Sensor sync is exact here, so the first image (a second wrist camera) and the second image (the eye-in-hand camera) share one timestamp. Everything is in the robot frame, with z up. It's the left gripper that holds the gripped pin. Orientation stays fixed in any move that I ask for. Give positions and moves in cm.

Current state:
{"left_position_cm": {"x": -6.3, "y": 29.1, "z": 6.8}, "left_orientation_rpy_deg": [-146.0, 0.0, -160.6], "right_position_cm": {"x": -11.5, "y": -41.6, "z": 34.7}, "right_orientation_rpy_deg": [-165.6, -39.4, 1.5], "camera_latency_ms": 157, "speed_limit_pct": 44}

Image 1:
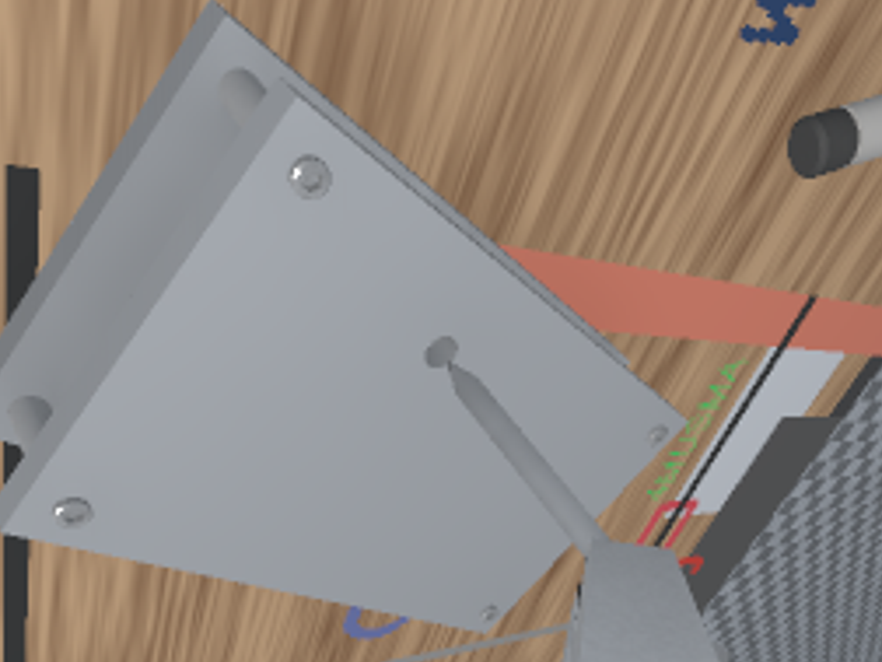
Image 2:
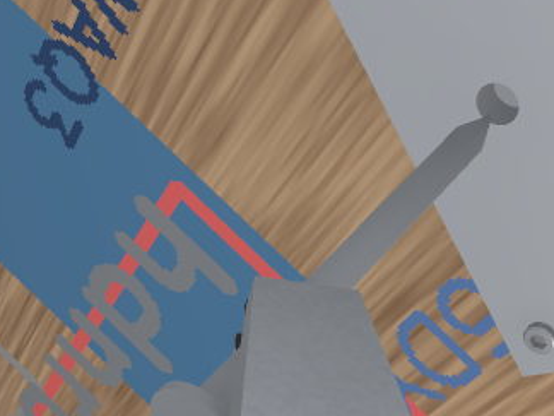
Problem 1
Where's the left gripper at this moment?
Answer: {"x": -6.3, "y": 29.1, "z": 6.8}

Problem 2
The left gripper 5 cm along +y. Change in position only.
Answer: {"x": 0.0, "y": 5.0, "z": 0.0}

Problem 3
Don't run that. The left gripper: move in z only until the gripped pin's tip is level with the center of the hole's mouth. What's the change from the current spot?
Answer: {"x": 0.0, "y": 0.0, "z": -0.3}
